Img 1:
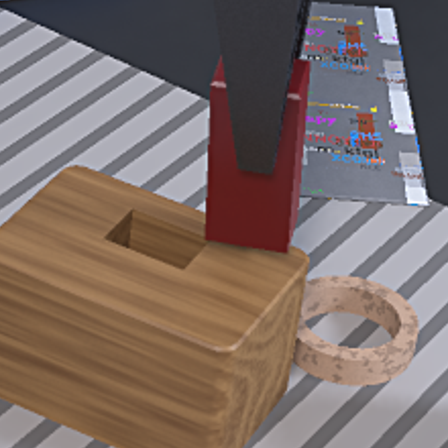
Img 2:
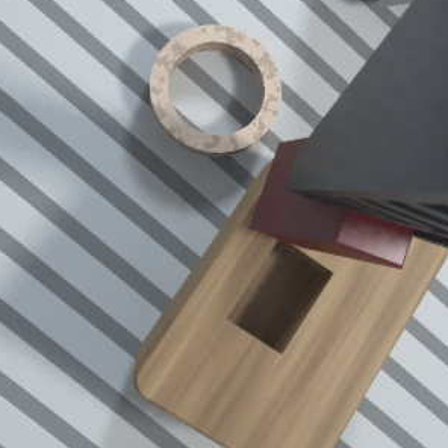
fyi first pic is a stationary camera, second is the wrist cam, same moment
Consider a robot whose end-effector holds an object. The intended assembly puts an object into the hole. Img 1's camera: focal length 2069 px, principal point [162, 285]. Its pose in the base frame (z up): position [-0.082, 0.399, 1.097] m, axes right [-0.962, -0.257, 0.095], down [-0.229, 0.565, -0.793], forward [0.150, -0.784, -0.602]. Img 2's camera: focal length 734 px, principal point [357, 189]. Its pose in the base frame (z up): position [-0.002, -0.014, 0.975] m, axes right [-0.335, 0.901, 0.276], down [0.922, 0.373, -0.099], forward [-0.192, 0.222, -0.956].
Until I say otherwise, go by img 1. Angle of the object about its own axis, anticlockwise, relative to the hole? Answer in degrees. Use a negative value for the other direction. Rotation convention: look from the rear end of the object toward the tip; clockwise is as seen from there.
+15.2
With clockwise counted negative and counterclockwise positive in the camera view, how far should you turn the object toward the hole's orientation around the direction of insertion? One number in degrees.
-15.2°
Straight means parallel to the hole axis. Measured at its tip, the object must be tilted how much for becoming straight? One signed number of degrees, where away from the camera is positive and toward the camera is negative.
-8.8°
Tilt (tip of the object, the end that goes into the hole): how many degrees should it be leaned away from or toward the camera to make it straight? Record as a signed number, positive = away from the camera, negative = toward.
-8.8°
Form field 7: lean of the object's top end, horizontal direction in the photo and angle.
Left, 3.8°
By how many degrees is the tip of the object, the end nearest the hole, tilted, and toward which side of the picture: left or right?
3.8° to the right
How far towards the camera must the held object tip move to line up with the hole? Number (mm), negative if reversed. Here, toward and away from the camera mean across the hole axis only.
+3
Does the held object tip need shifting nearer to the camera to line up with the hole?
yes
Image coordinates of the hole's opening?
[157, 239]
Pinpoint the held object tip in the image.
[251, 229]
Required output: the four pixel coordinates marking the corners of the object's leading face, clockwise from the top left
[218, 206], [294, 219], [285, 253], [207, 240]
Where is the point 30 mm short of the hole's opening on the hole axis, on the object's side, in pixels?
[170, 131]
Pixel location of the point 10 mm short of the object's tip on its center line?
[253, 198]
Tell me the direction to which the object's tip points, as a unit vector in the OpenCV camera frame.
[-0.01, 0.70, 0.71]
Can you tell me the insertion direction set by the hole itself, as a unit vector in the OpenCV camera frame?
[-0.10, 0.79, 0.60]
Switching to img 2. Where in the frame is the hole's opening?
[281, 295]
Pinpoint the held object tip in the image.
[290, 195]
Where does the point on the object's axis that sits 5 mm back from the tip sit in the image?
[298, 196]
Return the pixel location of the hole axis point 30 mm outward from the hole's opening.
[310, 301]
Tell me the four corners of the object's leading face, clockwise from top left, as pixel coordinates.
[279, 146], [327, 166], [301, 244], [251, 226]
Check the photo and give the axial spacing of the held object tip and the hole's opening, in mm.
4
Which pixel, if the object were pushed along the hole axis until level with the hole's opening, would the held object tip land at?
[287, 197]
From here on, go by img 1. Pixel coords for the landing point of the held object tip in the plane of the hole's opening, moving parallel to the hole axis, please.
[249, 243]
